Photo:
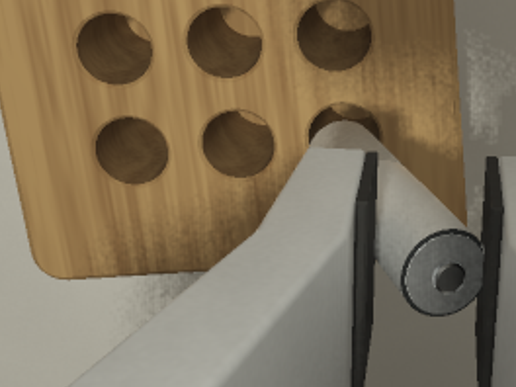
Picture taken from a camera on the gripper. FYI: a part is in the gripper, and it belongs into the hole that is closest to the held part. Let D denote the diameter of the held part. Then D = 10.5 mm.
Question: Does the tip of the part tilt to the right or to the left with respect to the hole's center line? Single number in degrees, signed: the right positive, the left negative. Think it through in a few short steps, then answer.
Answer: Tip at (341, 153)
30 mm back along its center line: (405, 227)
If it were straight, that would be at (318, 247)
The difference has a component of 80.2 px to the right
At about 8.17 px/mm, that's 80.2 / 8.17 = 9.8 mm
Its back end leans asin(9.8 / 30) = 19° that way, so its tip points to the left
=> -19

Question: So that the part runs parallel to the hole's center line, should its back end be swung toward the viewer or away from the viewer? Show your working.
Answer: Tip at (341, 153)
30 mm back along its center line: (405, 227)
If it were straight, that would be at (318, 247)
The difference has a component of 30.3 px toward the viewer
At about 7.37 px/mm, that's 30.3 / 7.37 = 4.1 mm
Its back end leans asin(4.1 / 30) = 8° that way, so its tip points away from the viewer
=> Away

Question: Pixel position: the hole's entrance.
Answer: (344, 139)

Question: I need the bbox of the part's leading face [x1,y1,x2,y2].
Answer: [308, 121, 373, 184]

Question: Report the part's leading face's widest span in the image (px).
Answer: 67

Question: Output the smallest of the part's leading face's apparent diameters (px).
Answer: 61

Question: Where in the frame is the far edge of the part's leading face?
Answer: (335, 184)

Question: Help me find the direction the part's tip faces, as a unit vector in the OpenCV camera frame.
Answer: [-0.38, -0.23, 0.90]

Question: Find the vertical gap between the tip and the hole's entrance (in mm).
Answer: 5.2

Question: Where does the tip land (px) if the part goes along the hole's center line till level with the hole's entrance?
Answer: (344, 140)
